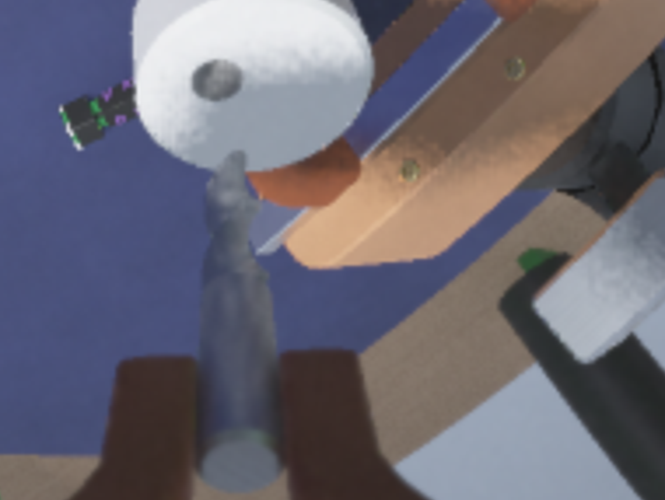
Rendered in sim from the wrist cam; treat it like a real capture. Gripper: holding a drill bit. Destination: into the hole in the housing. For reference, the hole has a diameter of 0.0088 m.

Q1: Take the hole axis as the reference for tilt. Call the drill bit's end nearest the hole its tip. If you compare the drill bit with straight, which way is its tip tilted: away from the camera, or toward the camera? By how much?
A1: Away from the camera, 21 degrees
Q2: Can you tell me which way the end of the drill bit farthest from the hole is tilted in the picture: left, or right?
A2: Left
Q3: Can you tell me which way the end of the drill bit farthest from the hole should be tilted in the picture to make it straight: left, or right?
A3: Right
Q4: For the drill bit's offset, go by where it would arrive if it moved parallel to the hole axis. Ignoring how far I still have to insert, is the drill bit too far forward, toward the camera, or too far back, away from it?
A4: It's too far back.
